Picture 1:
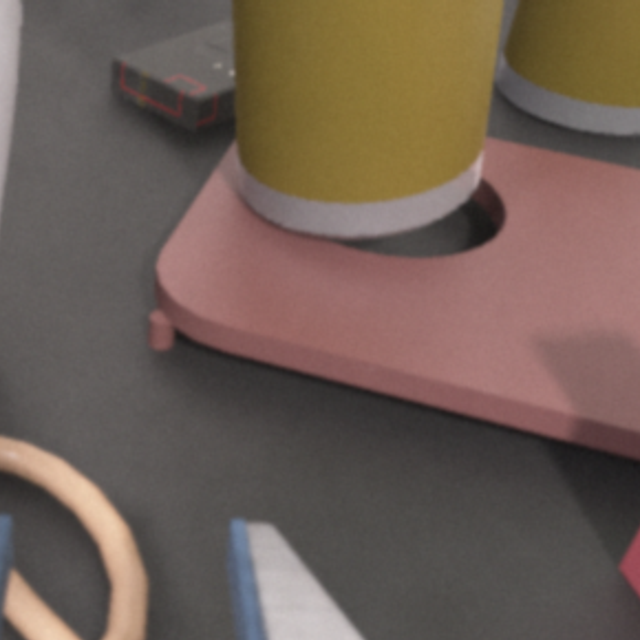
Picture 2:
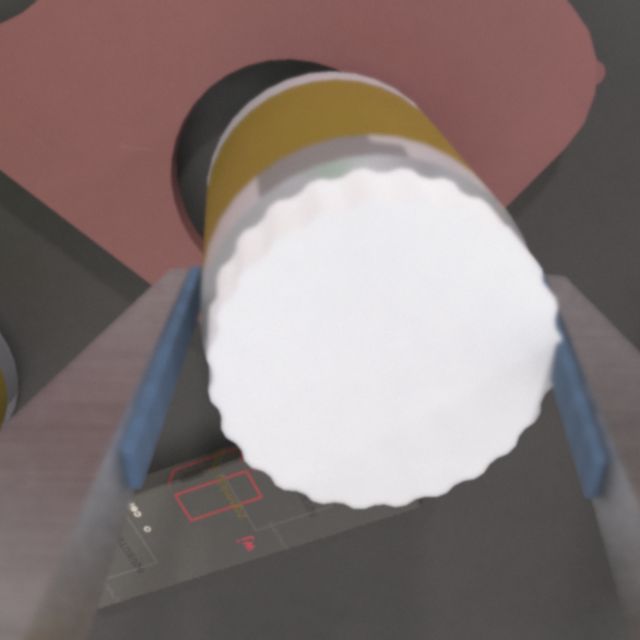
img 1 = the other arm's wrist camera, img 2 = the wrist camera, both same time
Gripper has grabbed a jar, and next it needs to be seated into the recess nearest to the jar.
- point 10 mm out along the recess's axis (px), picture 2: (286, 198)
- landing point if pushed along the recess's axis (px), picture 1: (352, 198)
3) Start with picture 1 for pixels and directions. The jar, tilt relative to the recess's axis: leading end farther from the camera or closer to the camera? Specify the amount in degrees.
4 degrees farther
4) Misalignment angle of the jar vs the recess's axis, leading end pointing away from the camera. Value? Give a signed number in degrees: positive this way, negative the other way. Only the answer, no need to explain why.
4
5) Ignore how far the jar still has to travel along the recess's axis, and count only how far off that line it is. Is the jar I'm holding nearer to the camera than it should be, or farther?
It's nearer than it should be.
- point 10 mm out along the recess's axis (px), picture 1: (397, 149)
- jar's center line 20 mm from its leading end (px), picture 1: (361, 85)
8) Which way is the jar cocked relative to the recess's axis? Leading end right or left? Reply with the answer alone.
right
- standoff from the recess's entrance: 4.2 mm
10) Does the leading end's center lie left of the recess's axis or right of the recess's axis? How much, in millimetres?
6.8 mm left
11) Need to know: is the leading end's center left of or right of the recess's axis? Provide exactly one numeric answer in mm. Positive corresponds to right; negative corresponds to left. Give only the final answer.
-6.8
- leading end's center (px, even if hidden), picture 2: (329, 193)
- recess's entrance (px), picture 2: (291, 185)
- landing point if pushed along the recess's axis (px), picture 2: (330, 187)
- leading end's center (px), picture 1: (356, 180)
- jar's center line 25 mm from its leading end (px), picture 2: (344, 238)
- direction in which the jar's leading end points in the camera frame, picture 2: [-0.14, -0.47, 0.87]
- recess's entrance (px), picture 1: (386, 194)
